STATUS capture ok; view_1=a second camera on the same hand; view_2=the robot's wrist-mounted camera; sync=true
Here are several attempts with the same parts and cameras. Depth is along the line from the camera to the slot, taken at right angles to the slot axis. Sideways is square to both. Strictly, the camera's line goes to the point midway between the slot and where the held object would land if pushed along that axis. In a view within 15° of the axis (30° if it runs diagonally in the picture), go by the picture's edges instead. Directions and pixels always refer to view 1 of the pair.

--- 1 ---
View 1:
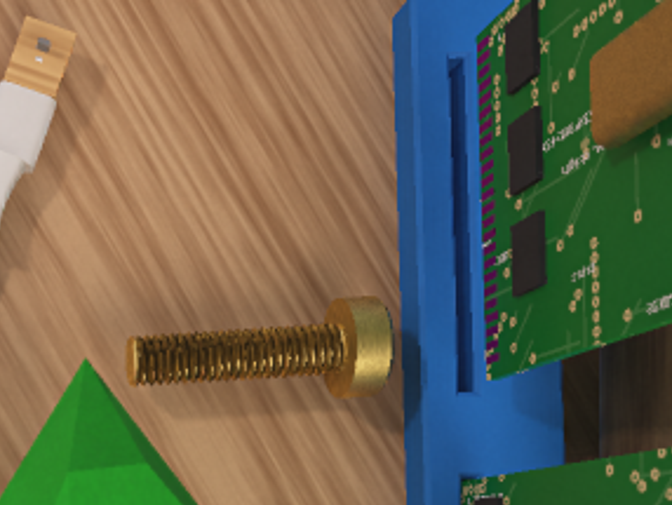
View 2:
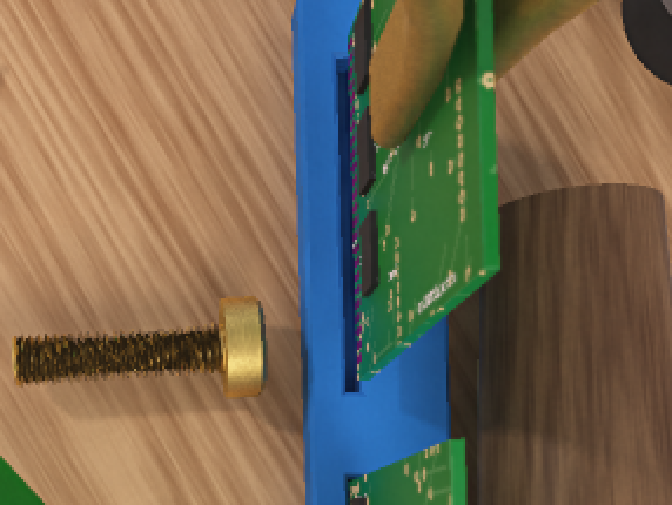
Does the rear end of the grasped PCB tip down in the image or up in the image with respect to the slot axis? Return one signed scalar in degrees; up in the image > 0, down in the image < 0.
0

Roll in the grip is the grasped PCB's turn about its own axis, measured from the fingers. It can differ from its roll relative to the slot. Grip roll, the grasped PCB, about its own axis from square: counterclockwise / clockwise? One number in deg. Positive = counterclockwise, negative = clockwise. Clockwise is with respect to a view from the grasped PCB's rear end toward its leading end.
0

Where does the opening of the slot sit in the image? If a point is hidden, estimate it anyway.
(463, 223)

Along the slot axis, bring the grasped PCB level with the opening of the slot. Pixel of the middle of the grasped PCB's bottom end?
(463, 223)

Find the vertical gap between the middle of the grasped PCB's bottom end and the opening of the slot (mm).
7 mm

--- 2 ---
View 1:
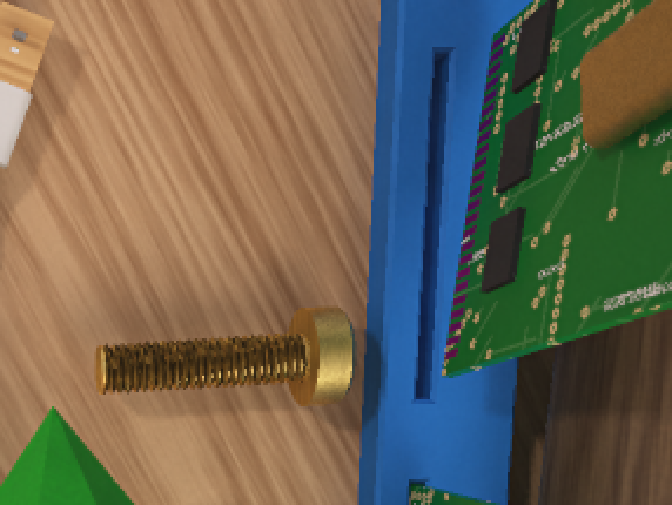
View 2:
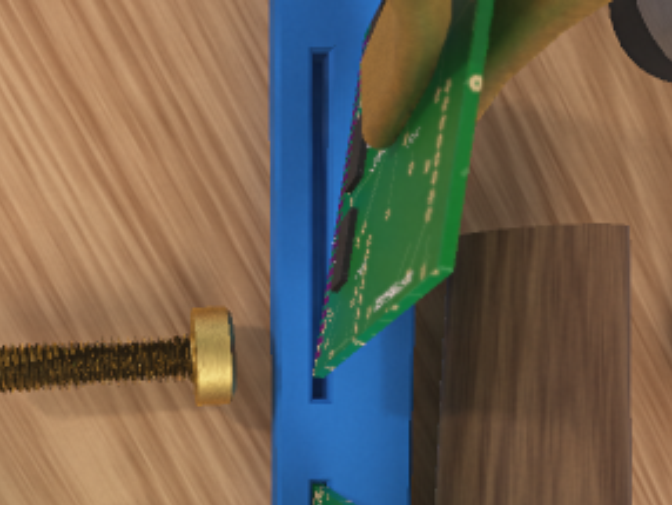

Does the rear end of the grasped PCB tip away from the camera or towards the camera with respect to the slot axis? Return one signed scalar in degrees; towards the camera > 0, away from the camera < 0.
-3

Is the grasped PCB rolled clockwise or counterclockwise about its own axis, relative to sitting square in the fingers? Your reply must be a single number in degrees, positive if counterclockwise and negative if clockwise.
-10

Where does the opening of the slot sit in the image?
(434, 230)

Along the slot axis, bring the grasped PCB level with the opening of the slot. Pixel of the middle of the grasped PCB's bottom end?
(448, 213)

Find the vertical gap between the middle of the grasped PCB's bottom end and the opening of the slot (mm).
7 mm

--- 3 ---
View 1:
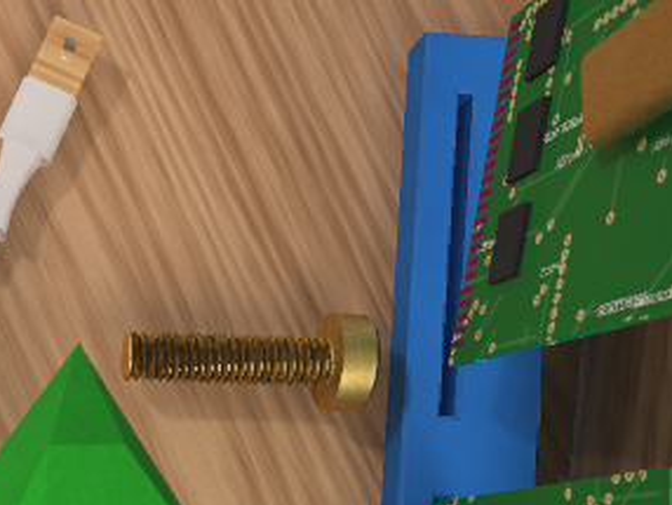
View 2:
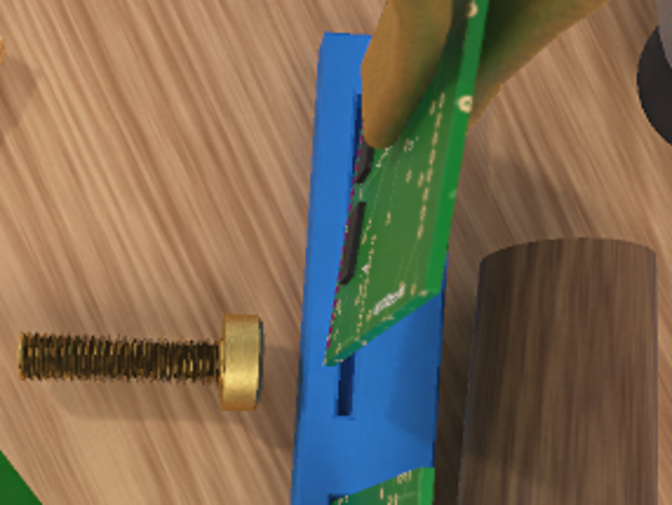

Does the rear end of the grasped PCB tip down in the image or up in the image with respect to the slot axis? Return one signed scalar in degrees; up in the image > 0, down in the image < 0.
-4

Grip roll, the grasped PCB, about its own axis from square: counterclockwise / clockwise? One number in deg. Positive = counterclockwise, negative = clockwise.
-10

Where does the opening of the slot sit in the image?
(458, 253)

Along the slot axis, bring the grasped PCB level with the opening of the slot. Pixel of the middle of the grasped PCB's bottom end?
(444, 221)

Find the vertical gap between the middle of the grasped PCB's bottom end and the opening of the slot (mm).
13 mm

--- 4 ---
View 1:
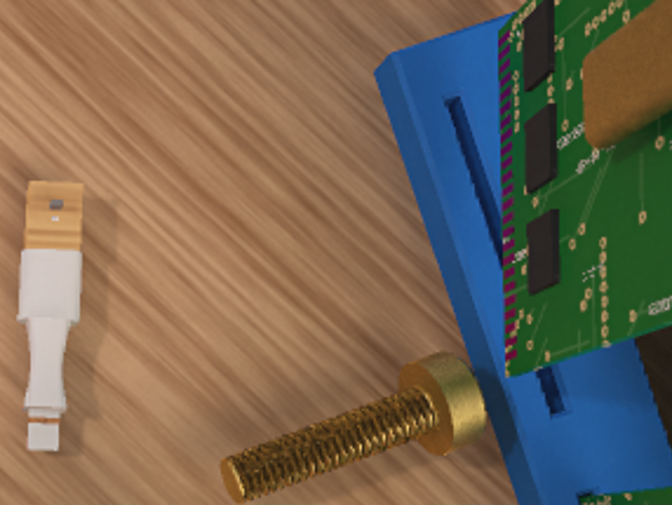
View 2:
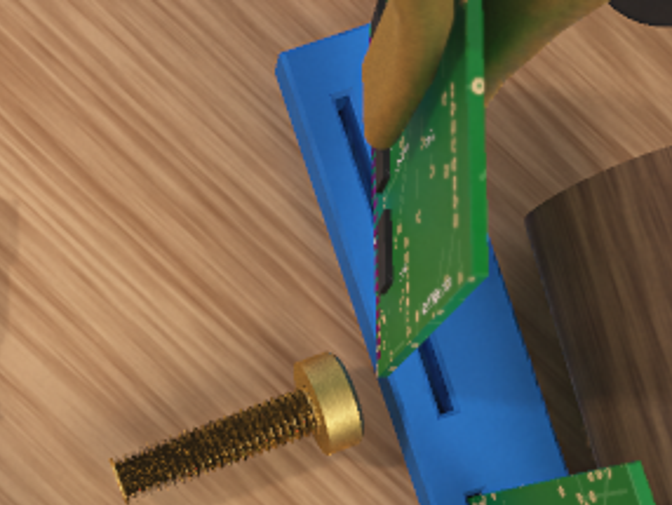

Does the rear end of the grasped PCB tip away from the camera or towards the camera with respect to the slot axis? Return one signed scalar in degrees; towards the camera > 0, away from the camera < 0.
4

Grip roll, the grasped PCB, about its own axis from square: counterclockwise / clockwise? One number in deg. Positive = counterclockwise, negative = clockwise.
0

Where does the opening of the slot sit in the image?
(507, 253)

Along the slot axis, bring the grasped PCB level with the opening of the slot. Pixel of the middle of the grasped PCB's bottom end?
(480, 221)

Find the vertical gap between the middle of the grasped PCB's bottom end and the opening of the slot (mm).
8 mm
